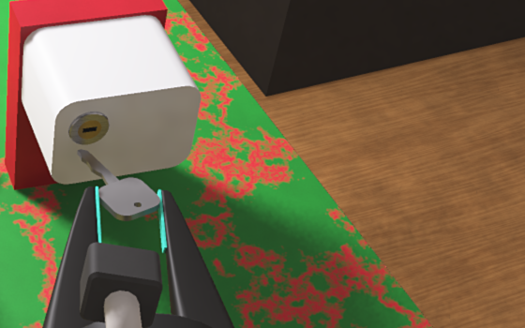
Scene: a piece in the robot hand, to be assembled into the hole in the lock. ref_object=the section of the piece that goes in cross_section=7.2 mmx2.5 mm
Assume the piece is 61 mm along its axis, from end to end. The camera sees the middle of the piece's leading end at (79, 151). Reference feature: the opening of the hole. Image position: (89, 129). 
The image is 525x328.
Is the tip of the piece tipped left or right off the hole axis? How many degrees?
left, 17 degrees
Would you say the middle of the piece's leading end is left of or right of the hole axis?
left
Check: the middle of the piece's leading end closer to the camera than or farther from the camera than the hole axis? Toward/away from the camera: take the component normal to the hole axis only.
farther
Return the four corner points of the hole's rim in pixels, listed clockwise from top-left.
(82, 128), (96, 126), (96, 130), (82, 132)
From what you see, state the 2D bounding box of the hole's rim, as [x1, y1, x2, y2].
[82, 126, 96, 132]
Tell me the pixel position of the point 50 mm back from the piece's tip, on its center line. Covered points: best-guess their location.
(131, 201)
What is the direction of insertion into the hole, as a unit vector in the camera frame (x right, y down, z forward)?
[-0.30, -0.70, 0.65]
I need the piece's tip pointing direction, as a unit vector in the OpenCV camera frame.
[-0.55, -0.54, 0.64]
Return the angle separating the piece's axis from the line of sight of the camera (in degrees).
48 degrees
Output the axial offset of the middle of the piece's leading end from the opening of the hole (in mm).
2.5 mm
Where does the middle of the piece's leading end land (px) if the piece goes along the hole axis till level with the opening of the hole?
(77, 148)
